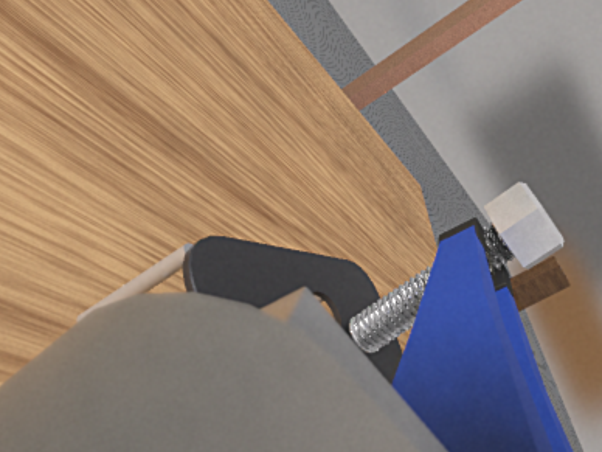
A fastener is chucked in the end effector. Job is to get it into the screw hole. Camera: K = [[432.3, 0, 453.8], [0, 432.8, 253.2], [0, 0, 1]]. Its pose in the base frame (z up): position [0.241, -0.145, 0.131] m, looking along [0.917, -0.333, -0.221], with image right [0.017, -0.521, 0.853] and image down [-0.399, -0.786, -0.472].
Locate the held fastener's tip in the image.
(362, 335)

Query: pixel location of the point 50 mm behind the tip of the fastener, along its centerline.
(469, 263)

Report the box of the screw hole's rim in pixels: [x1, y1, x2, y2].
[309, 291, 341, 334]

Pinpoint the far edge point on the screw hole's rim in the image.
(336, 307)

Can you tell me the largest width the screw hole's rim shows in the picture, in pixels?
47 px

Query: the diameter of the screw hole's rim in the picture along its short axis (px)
26 px

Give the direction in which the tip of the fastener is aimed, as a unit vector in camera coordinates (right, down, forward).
[-0.81, 0.55, 0.20]

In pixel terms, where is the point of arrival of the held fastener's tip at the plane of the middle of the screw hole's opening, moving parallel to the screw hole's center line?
(355, 339)

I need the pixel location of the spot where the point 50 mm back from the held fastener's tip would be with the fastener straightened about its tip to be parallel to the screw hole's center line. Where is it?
(475, 275)

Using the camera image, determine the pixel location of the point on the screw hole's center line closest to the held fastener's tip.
(333, 308)

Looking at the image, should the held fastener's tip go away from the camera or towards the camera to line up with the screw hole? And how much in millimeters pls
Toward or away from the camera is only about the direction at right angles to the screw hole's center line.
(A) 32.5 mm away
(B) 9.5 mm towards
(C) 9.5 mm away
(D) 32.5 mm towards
B

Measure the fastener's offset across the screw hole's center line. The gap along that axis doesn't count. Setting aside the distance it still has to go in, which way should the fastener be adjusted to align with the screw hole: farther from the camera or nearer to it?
Nearer

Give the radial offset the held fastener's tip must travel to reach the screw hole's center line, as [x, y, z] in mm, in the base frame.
[-3.8, 16.5, 0.0]

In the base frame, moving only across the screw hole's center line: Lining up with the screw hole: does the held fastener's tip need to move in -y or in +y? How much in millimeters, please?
+y, 16.5 mm

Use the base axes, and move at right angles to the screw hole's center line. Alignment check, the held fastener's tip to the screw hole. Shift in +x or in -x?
-x

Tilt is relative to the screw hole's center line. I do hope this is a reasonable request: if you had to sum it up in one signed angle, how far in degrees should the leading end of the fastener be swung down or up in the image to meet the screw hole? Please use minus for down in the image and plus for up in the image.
+5°

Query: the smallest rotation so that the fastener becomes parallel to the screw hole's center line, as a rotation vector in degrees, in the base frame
[4, -3, 0]
